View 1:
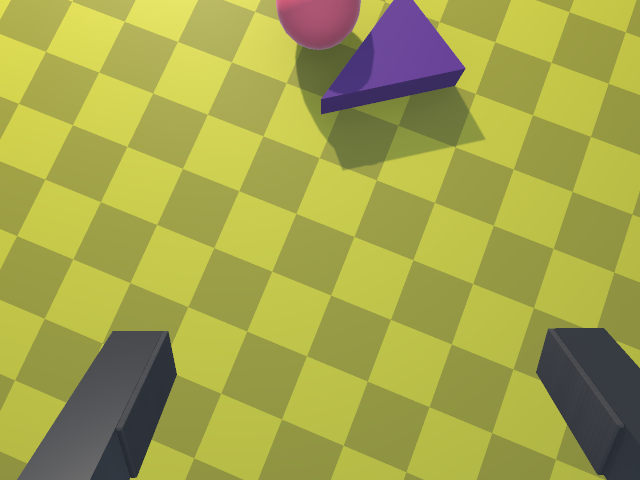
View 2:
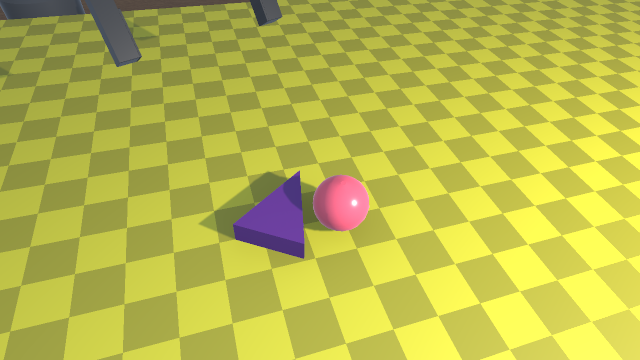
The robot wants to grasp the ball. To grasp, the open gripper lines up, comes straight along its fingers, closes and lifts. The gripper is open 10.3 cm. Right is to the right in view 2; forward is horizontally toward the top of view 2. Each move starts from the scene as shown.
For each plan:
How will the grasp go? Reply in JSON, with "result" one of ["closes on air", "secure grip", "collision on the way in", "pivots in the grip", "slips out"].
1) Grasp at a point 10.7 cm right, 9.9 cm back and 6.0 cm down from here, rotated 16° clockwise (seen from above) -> {"result": "collision on the way in"}
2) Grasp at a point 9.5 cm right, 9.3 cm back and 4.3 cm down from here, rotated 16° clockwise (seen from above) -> {"result": "closes on air"}
